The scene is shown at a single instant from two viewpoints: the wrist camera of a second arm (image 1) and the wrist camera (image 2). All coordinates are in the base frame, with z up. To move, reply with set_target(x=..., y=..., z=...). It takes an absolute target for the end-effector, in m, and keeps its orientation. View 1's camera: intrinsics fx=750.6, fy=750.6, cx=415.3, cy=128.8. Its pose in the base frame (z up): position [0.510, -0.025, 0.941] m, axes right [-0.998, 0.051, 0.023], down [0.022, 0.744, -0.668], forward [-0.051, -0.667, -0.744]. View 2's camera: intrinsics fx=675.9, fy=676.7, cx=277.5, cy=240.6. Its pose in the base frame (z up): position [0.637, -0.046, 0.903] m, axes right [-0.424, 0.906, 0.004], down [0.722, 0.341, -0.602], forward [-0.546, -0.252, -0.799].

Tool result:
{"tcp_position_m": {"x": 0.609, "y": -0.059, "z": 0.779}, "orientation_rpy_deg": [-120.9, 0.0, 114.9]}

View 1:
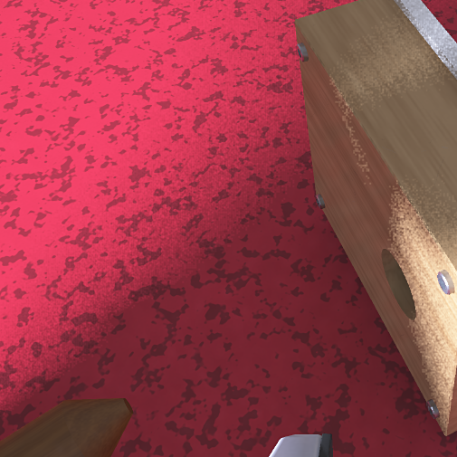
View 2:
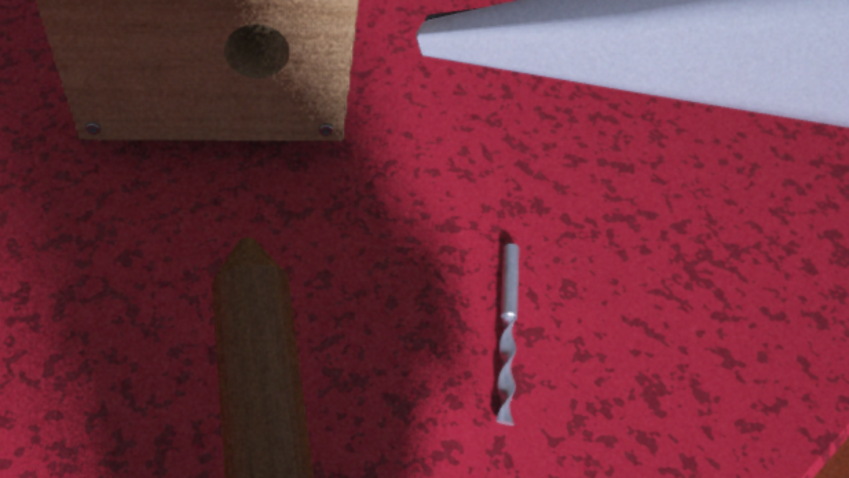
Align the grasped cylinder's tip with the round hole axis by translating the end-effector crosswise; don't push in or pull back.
set_target(x=0.609, y=-0.058, z=0.781)
